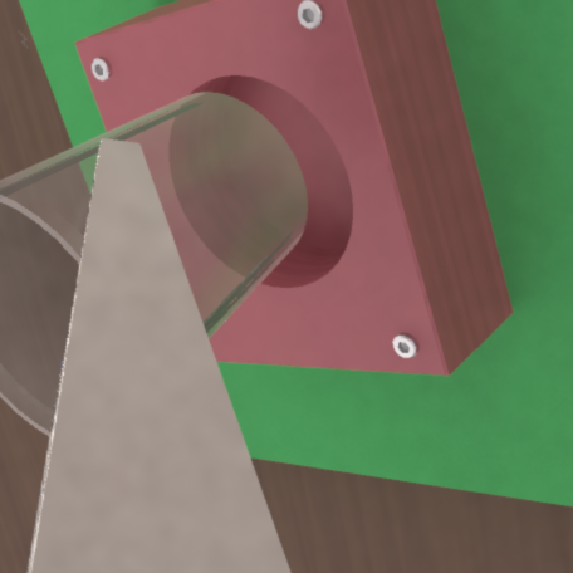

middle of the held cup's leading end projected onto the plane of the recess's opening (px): [318, 125]
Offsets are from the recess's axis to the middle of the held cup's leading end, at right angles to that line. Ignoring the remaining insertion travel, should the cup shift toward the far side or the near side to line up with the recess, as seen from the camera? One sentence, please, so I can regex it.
It should shift toward the far side.
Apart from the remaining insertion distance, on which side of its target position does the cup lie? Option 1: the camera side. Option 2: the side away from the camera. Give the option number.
1
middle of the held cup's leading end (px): [229, 180]
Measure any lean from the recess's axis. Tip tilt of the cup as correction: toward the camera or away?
As correction, the tip should be tilted 2° away from the camera.
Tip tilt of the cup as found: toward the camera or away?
As found, the tip is tilted 2° toward the camera.
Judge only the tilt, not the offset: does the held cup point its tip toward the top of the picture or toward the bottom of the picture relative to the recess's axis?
up
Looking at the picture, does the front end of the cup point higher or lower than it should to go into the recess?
higher
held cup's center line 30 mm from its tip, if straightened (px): [73, 274]
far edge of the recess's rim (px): [190, 224]
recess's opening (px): [255, 185]
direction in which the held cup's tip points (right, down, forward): [0.66, -0.51, 0.55]
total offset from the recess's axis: 18 mm
